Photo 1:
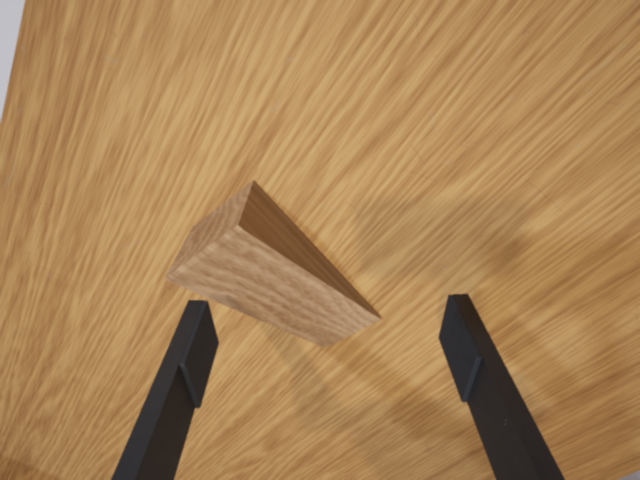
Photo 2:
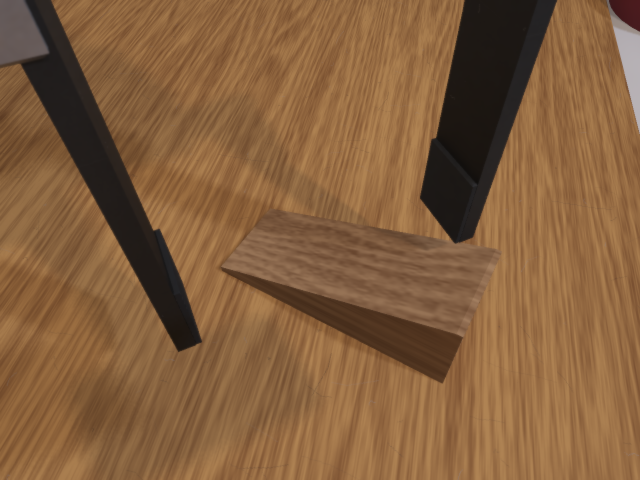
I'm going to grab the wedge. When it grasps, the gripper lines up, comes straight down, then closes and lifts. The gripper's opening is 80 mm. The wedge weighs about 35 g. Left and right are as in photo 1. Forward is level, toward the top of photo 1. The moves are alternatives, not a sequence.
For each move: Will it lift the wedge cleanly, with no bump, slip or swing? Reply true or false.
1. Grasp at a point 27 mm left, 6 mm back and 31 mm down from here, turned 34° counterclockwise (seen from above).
true
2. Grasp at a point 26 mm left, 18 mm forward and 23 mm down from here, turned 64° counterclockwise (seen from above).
true
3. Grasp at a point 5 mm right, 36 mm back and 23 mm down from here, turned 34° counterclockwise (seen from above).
false
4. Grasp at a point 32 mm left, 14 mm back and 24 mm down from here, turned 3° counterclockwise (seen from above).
false
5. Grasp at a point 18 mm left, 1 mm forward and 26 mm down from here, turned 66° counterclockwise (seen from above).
true
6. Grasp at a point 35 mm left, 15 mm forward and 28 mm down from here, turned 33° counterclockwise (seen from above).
true
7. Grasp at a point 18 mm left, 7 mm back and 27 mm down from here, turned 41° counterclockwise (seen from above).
true
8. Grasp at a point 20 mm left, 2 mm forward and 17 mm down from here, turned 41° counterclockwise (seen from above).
true
